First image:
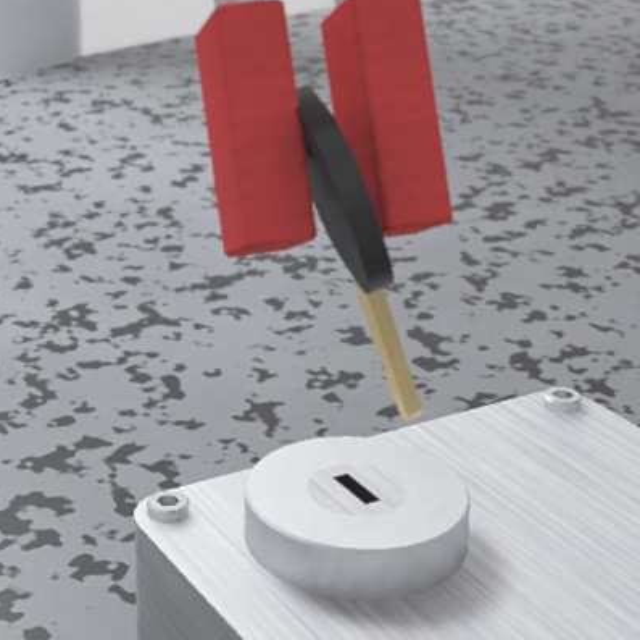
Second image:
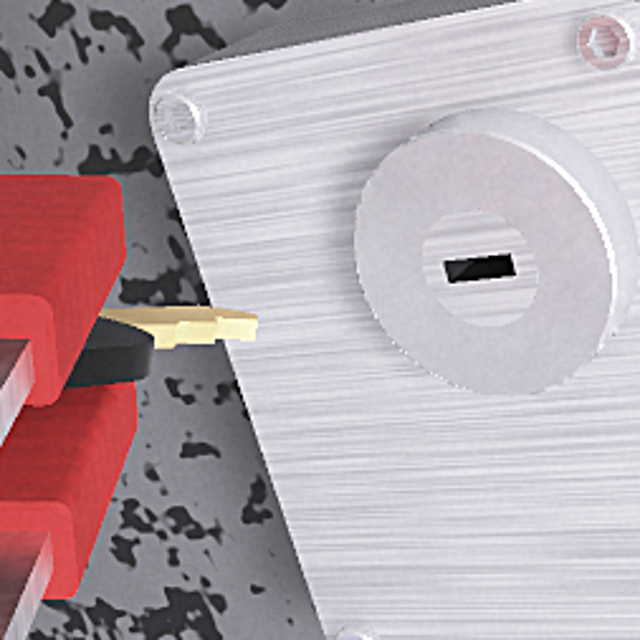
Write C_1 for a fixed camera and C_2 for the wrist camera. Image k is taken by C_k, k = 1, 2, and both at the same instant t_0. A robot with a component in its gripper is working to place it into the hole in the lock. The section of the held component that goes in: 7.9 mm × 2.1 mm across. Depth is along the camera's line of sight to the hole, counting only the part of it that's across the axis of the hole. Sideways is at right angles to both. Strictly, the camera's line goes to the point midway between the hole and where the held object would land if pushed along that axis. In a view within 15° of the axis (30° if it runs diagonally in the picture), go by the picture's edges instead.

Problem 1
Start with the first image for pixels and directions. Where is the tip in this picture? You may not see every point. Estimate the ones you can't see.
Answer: (410, 413)
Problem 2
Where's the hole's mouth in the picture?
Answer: (356, 488)
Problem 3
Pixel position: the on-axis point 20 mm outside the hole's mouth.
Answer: (362, 360)
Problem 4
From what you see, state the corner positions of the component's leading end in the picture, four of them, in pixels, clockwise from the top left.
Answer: (399, 411), (414, 405), (420, 415), (405, 421)
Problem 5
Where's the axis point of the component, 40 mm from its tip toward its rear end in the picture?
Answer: (321, 146)
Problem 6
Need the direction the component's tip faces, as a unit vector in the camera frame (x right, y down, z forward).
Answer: [0.35, 0.81, 0.48]
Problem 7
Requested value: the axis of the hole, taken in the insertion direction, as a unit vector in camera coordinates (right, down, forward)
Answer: [0.02, 0.93, 0.36]
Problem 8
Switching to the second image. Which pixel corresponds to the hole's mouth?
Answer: (479, 268)
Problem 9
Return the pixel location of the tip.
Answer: (246, 322)
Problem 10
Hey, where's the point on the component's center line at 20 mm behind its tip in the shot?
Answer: (112, 330)
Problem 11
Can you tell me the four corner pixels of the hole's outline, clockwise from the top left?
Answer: (442, 261), (510, 253), (516, 275), (448, 283)
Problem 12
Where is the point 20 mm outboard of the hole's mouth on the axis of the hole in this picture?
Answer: (397, 342)
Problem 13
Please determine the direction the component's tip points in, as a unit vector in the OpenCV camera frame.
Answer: [0.44, -0.05, 0.90]
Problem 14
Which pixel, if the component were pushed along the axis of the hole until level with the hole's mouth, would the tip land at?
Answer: (342, 250)
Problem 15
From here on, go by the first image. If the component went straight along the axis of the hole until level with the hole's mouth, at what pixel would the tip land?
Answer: (401, 553)
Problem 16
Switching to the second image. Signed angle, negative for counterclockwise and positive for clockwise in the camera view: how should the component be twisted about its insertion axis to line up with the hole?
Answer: -17°
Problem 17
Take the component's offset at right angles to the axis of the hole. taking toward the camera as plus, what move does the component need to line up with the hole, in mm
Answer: +12.7 mm
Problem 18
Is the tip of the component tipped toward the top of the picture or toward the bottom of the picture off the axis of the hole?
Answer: down
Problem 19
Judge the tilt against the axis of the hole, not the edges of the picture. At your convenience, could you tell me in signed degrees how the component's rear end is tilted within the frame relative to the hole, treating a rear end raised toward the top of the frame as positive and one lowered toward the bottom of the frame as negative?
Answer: +19°
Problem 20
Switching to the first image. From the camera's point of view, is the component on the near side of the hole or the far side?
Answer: The near side.
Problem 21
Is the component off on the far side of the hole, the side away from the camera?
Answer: No
